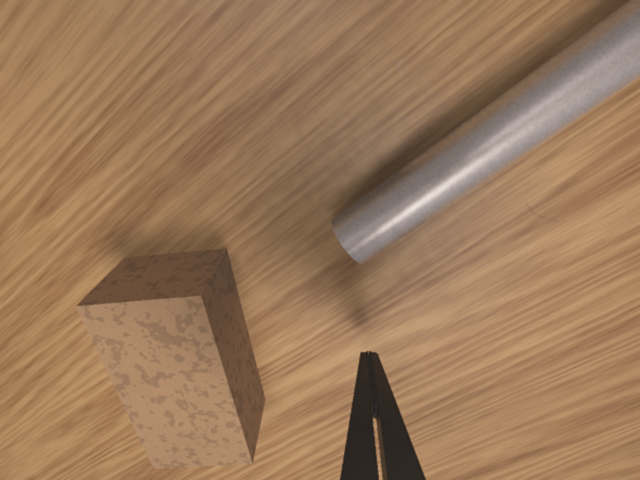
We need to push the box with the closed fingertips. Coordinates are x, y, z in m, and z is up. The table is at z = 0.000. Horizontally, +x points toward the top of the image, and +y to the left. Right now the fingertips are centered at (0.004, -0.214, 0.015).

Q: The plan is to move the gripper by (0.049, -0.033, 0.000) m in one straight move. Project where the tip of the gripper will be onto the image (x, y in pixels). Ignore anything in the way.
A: (478, 245)

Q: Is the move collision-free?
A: Yes.
